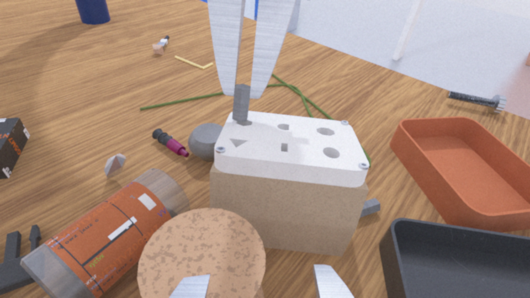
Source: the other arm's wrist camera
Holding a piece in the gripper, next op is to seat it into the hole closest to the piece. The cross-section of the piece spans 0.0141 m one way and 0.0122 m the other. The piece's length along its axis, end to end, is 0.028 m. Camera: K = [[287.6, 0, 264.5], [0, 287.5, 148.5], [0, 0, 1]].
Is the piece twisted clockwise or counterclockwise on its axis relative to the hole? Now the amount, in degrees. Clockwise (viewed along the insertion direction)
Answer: Unclear from this view: probably between 10 degrees clockwise and 18 degrees counterclockwise. A closer look or another angle would help.

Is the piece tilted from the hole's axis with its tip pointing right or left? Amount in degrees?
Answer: left, 2 degrees

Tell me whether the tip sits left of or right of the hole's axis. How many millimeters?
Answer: left, 4 mm

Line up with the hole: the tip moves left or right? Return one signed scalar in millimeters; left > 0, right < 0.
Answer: -4

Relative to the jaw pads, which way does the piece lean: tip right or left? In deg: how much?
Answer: left, 3 degrees

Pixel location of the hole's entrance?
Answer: (244, 122)

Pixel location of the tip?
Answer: (239, 118)

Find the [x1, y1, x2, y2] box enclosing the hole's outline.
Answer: [236, 119, 252, 125]

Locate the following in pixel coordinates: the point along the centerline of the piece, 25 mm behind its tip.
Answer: (242, 90)

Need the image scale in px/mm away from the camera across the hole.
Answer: 0.5

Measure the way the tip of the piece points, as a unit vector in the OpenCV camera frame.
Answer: [-0.13, 0.86, 0.50]

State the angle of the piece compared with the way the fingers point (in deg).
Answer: 25 degrees

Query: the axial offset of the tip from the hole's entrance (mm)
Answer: 2 mm

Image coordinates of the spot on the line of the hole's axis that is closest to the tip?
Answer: (244, 119)

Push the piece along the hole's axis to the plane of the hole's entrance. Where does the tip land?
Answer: (239, 121)

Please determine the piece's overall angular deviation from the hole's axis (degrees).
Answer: 3 degrees
